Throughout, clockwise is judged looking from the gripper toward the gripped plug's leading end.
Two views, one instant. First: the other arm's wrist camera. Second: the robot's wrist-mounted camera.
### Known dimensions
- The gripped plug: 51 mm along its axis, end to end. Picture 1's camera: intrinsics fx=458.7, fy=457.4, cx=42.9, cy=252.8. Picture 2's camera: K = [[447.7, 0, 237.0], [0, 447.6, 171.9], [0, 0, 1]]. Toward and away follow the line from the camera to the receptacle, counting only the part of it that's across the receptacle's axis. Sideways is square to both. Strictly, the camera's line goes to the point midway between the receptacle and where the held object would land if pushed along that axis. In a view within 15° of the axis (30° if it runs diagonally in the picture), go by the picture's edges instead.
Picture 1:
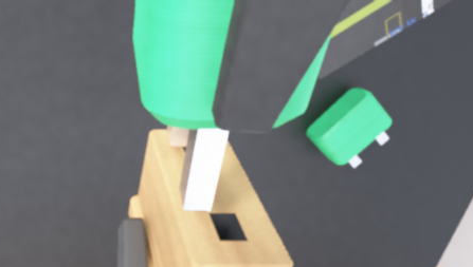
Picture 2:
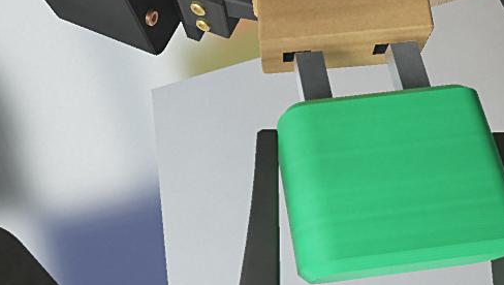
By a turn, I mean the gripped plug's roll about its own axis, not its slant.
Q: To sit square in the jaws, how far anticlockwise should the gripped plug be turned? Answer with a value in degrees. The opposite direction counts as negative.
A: 0
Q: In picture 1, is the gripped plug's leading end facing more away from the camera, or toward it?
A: away
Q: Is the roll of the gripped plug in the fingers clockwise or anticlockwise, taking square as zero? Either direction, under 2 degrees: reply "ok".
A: ok
